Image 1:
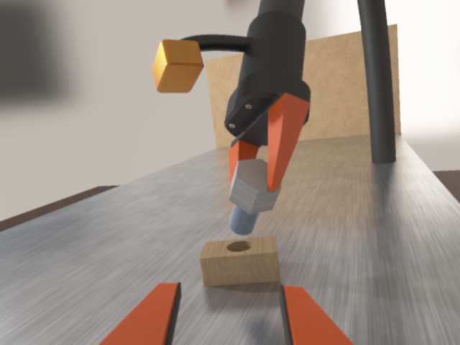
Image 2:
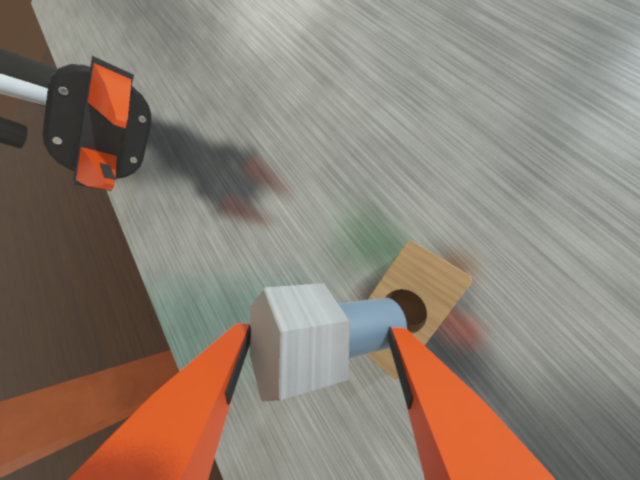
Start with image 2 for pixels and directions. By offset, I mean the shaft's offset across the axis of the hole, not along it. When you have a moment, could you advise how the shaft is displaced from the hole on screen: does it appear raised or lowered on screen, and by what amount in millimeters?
Lowered, 1.9 mm

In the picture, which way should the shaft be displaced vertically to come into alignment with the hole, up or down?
Up

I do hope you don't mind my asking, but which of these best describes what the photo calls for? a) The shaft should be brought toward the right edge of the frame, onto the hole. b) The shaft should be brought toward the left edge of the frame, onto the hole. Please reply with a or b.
a

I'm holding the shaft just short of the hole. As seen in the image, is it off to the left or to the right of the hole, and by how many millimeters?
To the left, 3.8 mm

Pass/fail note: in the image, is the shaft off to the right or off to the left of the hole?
Off to the left

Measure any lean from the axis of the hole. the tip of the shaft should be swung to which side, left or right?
left

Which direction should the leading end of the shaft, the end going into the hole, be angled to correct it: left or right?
left

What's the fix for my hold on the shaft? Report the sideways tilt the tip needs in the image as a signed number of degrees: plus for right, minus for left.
-35°
